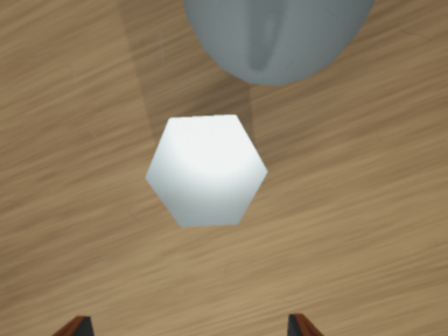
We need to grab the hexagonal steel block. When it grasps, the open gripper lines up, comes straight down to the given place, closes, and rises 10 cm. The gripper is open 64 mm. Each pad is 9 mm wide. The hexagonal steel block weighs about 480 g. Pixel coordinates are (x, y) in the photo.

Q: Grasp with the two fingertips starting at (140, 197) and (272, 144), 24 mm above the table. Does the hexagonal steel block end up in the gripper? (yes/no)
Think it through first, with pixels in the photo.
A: Way in: clear.
The fingers overlap it by 14 mm from their tips.
Width at the pads: 45 mm
Once gripped, the pads press on it about 10° from head-on.
Weight: about 480 g
Center of mass: (207, 168), 0 mm horizontally from the middle of where it's gripped
The pads can hold that.
Answer: yes
